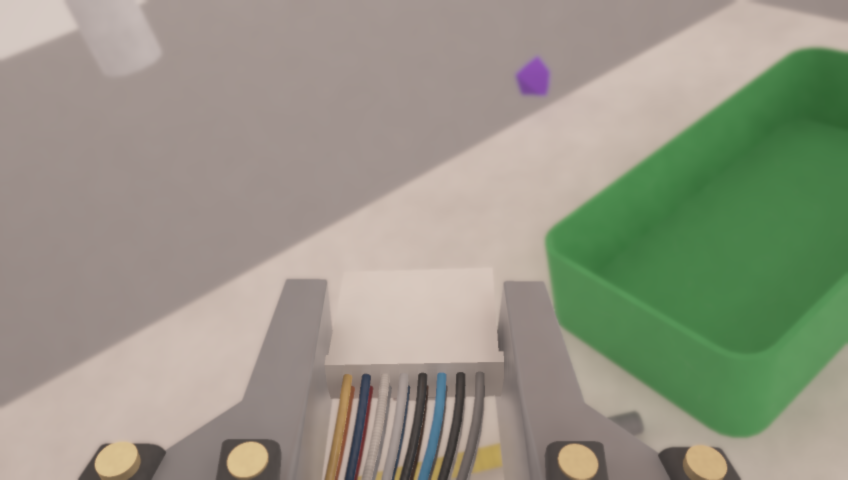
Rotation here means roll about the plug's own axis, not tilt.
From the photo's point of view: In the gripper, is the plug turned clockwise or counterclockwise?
Counterclockwise
